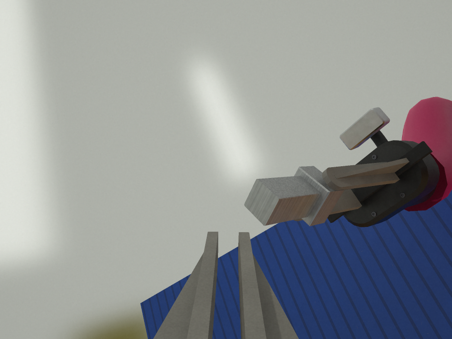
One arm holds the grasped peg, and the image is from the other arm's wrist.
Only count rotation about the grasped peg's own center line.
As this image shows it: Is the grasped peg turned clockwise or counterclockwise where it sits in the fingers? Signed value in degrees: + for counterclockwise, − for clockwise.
20

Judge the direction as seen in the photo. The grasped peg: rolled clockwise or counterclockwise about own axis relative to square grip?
Counterclockwise

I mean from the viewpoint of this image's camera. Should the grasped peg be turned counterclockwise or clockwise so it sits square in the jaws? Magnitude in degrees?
20° clockwise
